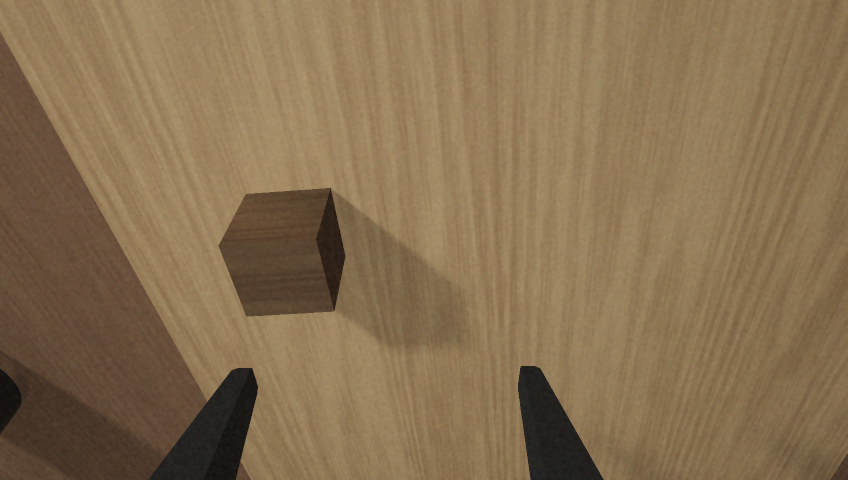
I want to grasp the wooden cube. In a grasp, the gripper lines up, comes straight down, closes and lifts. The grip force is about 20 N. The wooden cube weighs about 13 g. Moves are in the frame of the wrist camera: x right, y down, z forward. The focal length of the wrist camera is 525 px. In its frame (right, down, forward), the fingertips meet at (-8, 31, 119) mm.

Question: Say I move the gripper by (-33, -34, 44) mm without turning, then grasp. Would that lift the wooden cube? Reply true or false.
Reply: true

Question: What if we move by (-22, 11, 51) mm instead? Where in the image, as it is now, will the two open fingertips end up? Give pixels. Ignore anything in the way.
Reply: (239, 371) and (424, 370)

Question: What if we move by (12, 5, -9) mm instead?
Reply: (296, 412) and (581, 410)

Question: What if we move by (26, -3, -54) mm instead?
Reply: (326, 466) and (808, 463)

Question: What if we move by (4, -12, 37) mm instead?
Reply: (308, 305) and (510, 303)

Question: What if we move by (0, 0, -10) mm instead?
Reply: (240, 389) and (527, 387)

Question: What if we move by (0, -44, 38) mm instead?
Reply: (295, 198) and (496, 196)

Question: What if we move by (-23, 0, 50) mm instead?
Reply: (234, 336) and (419, 335)

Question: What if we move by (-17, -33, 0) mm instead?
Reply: (182, 232) and (445, 229)
